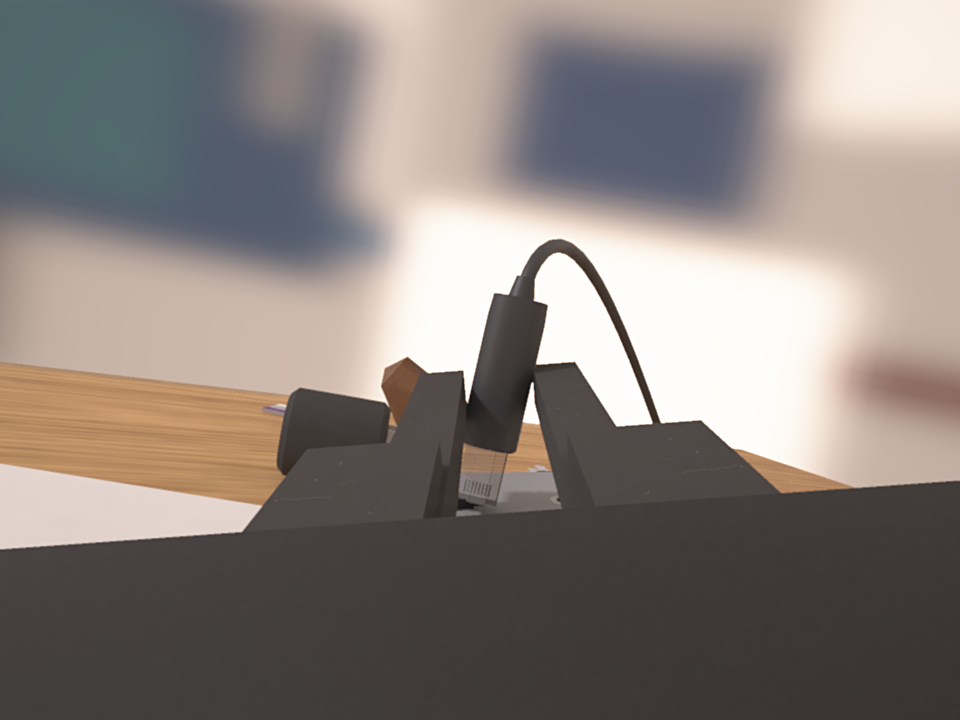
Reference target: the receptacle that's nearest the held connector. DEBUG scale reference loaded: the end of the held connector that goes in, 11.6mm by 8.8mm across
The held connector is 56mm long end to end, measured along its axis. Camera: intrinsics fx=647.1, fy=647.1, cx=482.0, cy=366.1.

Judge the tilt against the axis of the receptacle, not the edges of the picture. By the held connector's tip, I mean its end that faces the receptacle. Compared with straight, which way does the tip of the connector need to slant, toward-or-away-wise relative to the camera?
Away from the camera
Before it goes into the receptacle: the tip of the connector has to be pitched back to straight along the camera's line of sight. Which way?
Away from the lens
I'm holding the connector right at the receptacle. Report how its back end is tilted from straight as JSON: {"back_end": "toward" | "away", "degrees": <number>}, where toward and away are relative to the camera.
{"back_end": "away", "degrees": 4}
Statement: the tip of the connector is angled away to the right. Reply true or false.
false
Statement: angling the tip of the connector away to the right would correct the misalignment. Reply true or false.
true
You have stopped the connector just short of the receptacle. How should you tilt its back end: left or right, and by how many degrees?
Left, 10°
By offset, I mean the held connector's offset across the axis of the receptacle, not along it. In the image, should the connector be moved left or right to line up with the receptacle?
Left
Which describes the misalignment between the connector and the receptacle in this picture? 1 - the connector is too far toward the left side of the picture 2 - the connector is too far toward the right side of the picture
2
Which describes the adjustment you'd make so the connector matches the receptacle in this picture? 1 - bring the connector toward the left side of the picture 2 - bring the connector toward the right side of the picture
1
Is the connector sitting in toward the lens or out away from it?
in
